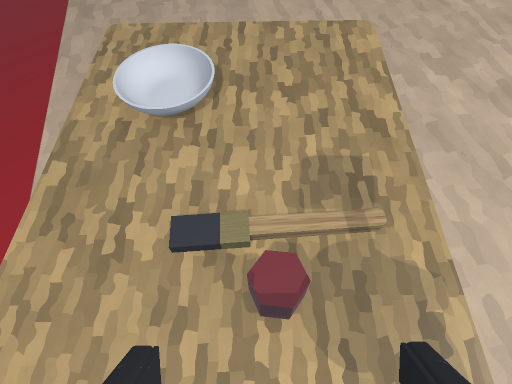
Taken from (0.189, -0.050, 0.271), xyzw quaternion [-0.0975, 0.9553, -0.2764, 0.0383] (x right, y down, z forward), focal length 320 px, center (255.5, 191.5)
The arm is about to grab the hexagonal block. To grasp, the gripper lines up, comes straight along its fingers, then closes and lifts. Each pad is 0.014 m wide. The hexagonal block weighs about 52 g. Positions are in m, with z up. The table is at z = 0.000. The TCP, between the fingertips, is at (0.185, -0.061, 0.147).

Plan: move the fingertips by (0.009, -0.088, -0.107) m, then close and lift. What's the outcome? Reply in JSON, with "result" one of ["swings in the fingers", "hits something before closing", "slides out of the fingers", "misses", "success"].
{"result": "slides out of the fingers"}
